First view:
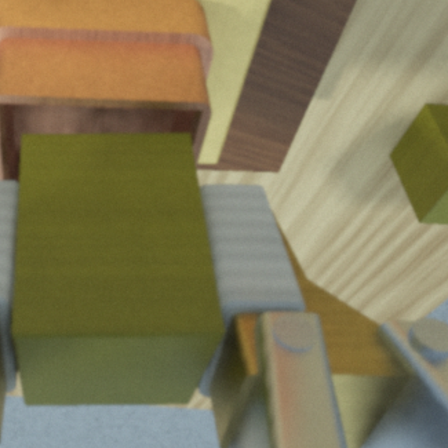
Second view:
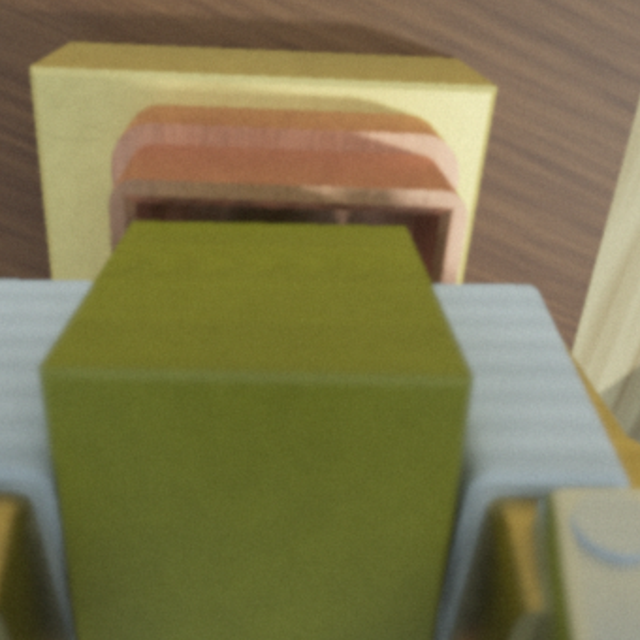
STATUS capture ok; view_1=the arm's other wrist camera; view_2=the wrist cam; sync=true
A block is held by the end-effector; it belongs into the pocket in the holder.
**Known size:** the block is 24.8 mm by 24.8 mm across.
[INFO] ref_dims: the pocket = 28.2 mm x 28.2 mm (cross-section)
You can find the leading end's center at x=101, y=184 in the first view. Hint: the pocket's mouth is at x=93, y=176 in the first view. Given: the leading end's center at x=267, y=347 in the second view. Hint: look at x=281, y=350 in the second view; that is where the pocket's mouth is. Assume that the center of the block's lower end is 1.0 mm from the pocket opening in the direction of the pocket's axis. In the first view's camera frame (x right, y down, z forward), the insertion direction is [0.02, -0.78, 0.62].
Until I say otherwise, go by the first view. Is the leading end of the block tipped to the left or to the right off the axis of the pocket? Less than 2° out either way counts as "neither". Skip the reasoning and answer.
neither

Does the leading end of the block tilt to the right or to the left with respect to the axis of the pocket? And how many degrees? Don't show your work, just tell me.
1° left

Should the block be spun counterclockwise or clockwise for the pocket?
Clockwise

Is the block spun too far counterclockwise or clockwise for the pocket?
Counterclockwise

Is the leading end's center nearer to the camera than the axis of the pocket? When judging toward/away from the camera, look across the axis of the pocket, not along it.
no

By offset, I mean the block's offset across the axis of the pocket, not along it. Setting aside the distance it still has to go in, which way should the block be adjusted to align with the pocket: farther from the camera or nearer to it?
Nearer

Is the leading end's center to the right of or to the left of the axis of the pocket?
right

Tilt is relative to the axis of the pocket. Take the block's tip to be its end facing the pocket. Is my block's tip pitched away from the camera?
No.

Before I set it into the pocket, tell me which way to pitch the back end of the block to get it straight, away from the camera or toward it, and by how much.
Toward the camera by 3°
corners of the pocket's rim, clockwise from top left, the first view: x=3, y=107, x=195, y=114, x=165, y=230, x=11, y=225
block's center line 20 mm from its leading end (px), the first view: x=107, y=291
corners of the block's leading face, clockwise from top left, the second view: x=138, y=224, x=400, y=229, x=378, y=454, x=153, y=449
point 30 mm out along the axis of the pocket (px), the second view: x=287, y=543
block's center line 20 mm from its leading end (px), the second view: x=260, y=450
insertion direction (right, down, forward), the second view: [0.00, -0.53, 0.85]
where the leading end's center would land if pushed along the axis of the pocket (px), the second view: x=267, y=343
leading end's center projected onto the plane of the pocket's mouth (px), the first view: x=101, y=179
